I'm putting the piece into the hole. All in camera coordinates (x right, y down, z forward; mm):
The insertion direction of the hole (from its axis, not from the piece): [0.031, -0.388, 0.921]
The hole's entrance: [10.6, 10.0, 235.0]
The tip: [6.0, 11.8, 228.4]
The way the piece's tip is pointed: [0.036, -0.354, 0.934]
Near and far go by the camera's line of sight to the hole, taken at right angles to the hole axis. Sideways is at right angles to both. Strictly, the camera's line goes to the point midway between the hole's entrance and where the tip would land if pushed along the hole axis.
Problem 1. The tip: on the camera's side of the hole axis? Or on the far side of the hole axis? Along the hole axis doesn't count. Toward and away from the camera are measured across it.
camera's side
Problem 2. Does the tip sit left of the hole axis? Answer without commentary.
yes
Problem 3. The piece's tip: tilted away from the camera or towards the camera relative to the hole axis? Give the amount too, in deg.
away, 2.1 deg
